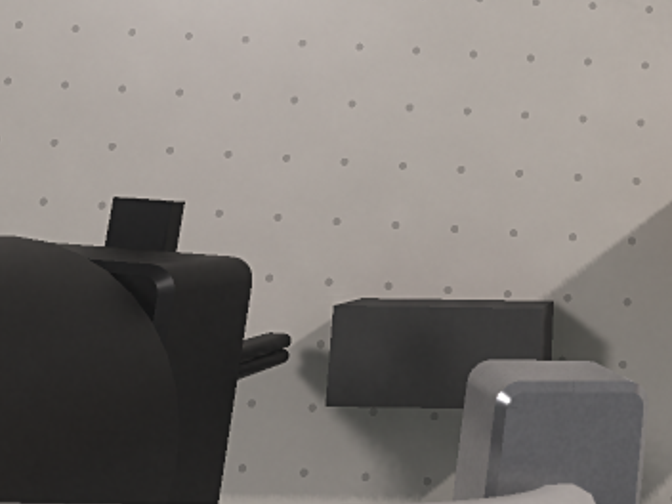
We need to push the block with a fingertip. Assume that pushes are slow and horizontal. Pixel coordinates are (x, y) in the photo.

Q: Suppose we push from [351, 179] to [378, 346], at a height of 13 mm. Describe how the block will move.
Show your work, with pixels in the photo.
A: In the photo, it goes mostly down.
The center of mass is at [445, 351].
The push's line passes left of the center of mass.
Pushing down, left of the center of mass, turns it counterclockwise.
Answer: It slides, and turns counterclockwise by about 25° (seen from above).
